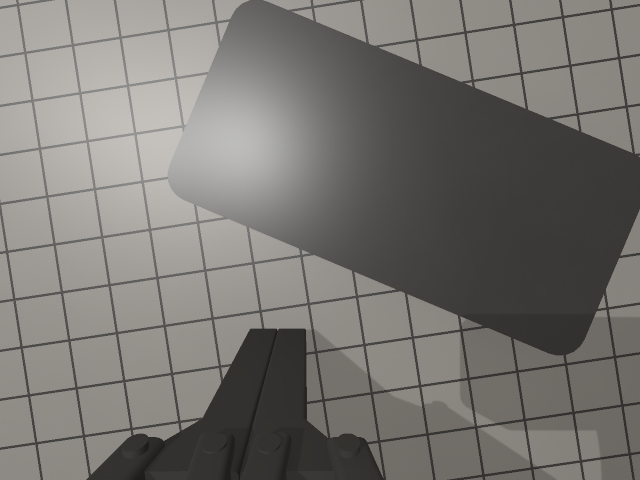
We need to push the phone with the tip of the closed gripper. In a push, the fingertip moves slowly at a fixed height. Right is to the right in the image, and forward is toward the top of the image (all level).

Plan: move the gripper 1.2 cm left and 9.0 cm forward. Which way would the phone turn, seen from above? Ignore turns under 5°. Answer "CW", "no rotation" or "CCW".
CW
